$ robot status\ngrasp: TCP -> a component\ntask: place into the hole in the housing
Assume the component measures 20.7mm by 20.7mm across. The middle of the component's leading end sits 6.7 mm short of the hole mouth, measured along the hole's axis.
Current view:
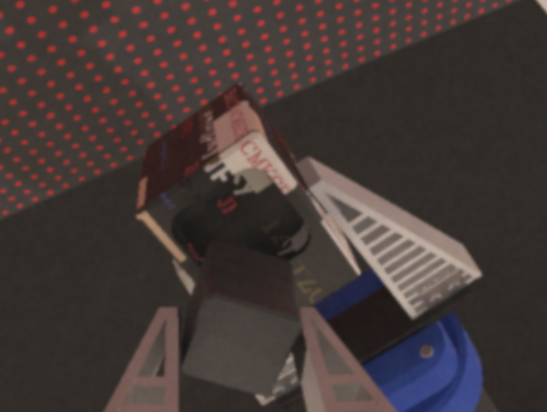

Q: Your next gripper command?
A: Swing the component's tail end 4 deg to the right and 7 deg away from the viewer, pivoting on its leading end. Turn it 36 deg clockwise, as seen from its tail end. Move the component 2.7 mm to the right and 10.5 mm toward the viewer. Then slide it straight in.

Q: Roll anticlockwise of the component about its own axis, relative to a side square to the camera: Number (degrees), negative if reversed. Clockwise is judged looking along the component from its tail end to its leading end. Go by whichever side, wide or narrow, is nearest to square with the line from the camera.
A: -20

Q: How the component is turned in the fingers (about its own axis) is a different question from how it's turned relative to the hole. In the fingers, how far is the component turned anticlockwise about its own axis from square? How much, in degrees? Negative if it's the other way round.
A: -16
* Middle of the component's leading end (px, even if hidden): (239, 285)
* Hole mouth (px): (241, 233)
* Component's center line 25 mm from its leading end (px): (239, 342)
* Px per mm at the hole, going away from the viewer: 3.6
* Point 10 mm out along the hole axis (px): (245, 254)
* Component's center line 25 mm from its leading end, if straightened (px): (249, 352)
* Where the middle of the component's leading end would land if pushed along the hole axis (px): (237, 270)
